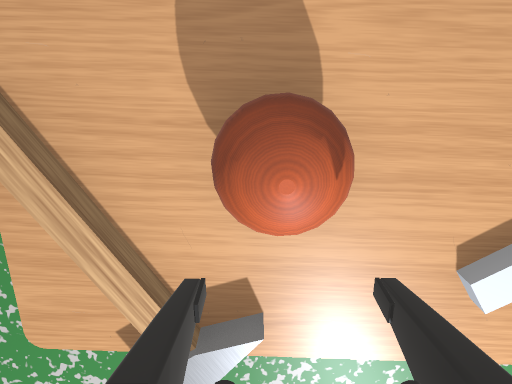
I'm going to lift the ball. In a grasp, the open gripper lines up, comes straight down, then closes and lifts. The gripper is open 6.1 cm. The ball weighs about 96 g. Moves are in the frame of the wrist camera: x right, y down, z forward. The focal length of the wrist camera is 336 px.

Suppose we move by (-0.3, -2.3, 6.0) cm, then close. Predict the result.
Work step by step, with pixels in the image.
Open fingertips: (216, 213) and (328, 212)
Their height above the table: 2.2 cm
Way in: clear.
The fingers overlap it by 3.3 cm from their tips.
They only catch its edge, so the first finger pushes it aside.
Answer: A finger catches its edge, and pushes it aside.

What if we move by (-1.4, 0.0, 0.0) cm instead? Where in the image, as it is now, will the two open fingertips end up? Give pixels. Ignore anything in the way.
(168, 286) and (335, 285)

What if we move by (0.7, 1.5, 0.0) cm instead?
(226, 325) and (393, 325)

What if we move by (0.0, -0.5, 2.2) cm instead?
(213, 260) and (355, 260)

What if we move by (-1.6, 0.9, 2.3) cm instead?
(177, 291) and (318, 291)

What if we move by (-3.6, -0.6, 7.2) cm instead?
(162, 240) and (267, 240)

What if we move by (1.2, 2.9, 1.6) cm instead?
(240, 345) and (388, 345)

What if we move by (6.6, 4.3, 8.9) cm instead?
(331, 314) and (429, 314)
